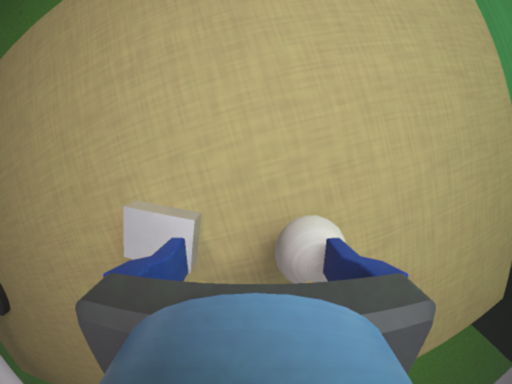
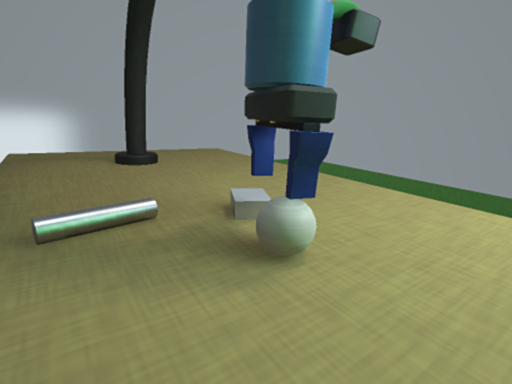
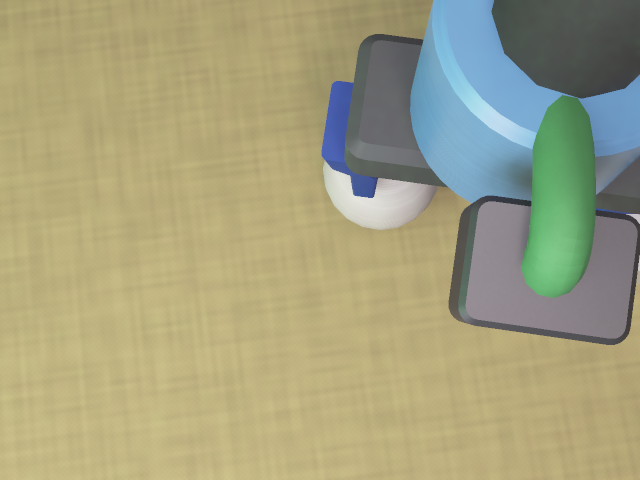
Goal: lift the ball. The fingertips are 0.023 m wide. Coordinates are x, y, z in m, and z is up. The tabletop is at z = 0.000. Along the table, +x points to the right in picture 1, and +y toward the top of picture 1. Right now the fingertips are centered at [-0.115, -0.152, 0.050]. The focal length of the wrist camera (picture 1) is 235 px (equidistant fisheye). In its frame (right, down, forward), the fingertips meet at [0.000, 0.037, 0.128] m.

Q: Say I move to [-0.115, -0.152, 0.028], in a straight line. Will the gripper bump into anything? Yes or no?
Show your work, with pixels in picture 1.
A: Path of the gripper's tip: [255, 258] to [255, 243]
Height above the table: 0.050 m to 0.028 m
After 0.001 m, a finger hits the ball at [322, 266].
Answer: Yes

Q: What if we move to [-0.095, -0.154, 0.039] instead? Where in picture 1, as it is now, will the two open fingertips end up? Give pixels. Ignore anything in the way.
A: [223, 253] and [348, 251]

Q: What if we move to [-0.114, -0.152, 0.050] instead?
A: [189, 256] and [327, 256]

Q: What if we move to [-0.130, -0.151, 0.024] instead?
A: [176, 238] and [292, 240]

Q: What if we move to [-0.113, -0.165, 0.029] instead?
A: [199, 261] and [316, 261]

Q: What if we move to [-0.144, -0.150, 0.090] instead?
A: [106, 283] and [281, 296]

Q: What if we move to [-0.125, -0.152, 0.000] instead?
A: [192, 228] and [294, 229]
